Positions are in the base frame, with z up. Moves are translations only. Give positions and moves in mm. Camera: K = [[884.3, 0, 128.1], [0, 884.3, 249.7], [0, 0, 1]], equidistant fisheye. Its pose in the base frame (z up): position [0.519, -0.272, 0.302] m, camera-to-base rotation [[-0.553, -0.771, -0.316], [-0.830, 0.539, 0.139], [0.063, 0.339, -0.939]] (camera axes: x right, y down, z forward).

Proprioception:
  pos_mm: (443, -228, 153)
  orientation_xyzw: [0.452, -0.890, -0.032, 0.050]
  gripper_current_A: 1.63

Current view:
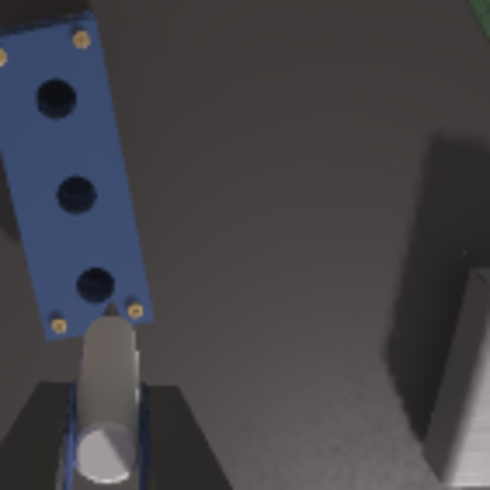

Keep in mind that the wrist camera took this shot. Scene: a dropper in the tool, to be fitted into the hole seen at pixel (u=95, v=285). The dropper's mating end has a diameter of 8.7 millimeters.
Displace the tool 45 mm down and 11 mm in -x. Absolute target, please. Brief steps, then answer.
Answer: Now at (443, -228, 153)
Move by (-11, 0, -45)
x: 443 - 11 = 432
y: -228 + 0 = -228
z: 153 - 45 = 108
Final answer: (432, -228, 108)
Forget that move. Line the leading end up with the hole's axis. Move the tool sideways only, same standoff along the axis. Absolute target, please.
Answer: (434, -218, 153)
